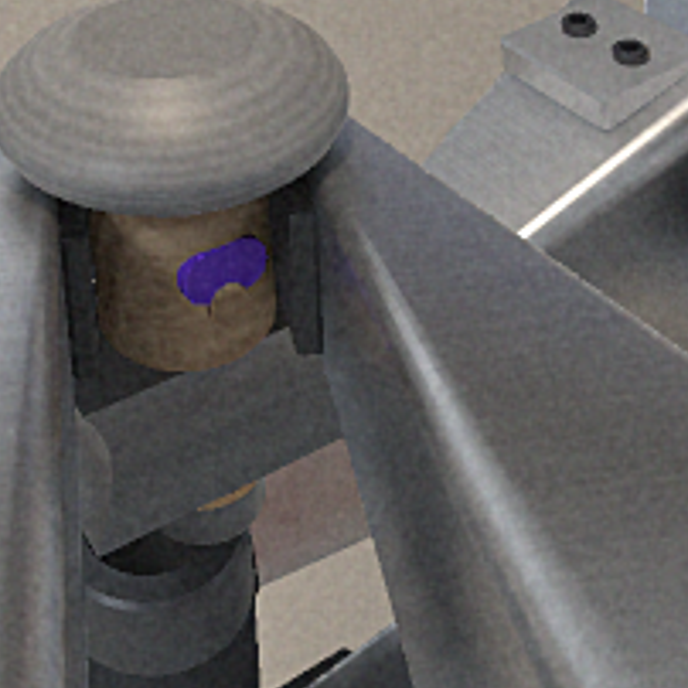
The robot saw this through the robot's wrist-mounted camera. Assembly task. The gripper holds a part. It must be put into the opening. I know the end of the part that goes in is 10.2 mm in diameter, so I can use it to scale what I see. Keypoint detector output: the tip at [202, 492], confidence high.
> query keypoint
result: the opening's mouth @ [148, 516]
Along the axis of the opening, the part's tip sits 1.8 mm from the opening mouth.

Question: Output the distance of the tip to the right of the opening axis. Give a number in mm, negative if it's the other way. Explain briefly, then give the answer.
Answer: Tip at [202, 492], opening at [148, 516]
Gap along the axis ≈ 1.8 mm
Pushed straight in, it lands at [204, 511]
Its miss has a component of 56.0 px to the right
Scale that way ≈ 12.46 px/mm
Offset = 56.0 / 12.46 = 4.5 mm
Final answer: 4.5
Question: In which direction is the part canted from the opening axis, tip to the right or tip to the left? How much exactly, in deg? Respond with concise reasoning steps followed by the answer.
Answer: Tip at [202, 492]
30 mm back along its center line: [173, 156]
If it were straight, that would be at [176, 155]
The difference has a component of 2.7 px to the left
At about 13.33 px/mm, that's 2.7 / 13.33 = 0.2 mm
Its tail end leans asin(0.2 / 30) = 0° that way
Final answer: 0°
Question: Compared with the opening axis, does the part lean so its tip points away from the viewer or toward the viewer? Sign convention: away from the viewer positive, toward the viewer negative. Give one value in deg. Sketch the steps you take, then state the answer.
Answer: Tip at [202, 492]
30 mm back along its center line: [173, 156]
If it were straight, that would be at [176, 155]
The difference has a component of 0.2 px toward the viewer
At about 7.56 px/mm, that's 0.2 / 7.56 = 0.0 mm
Its tail end leans asin(0.0 / 30) = 0° that way
Final answer: 0
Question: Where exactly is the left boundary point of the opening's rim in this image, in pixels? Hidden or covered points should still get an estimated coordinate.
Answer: [81, 521]
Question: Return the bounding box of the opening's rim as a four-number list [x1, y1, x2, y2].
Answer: [81, 462, 215, 575]
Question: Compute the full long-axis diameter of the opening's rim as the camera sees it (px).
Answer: 135 px
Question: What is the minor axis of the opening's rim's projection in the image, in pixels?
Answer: 112 px
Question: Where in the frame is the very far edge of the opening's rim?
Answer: [145, 462]
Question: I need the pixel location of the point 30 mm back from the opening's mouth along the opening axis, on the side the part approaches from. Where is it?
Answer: [118, 182]
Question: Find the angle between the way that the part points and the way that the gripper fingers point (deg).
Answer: 90°
